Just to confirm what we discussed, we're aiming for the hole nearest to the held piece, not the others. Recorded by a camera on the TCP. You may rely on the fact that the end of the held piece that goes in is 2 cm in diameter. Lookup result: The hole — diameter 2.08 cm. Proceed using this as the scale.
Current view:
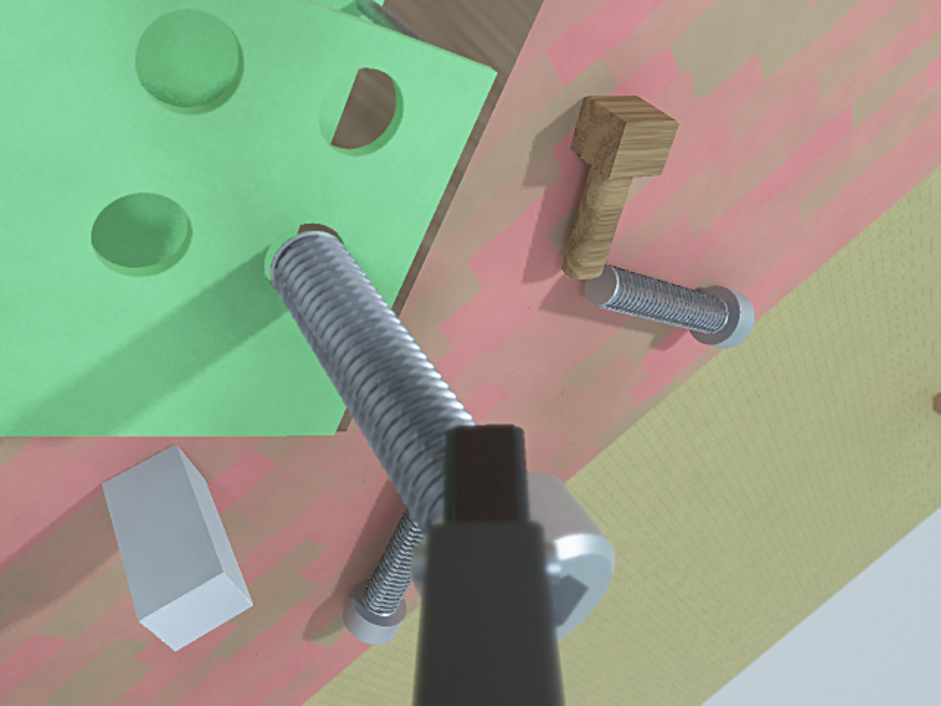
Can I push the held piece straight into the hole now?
Yes. It's lined up and straight, so slide it straight in.
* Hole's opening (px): (305, 260)
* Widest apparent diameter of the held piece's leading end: 74 px
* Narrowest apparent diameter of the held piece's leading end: 59 px
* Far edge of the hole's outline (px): (323, 287)
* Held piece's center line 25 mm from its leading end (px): (346, 321)
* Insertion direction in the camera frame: [-0.48, -0.59, 0.65]
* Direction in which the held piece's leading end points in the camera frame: [-0.48, -0.59, 0.65]
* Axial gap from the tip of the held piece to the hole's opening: 1 mm
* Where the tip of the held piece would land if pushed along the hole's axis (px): (305, 260)
